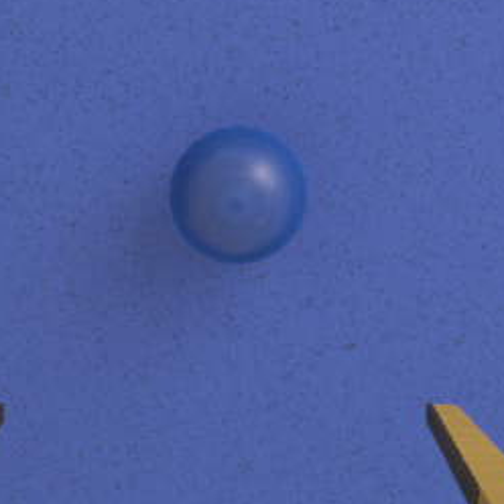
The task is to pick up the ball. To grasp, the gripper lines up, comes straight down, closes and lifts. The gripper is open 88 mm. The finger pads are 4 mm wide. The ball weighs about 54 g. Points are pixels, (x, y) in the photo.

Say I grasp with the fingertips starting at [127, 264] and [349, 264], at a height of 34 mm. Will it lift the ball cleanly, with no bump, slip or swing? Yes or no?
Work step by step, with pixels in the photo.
Way in: clear.
The fingers overlap it by 5 mm from their tips.
They only catch its edge, so the first finger pushes it aside.
Answer: No
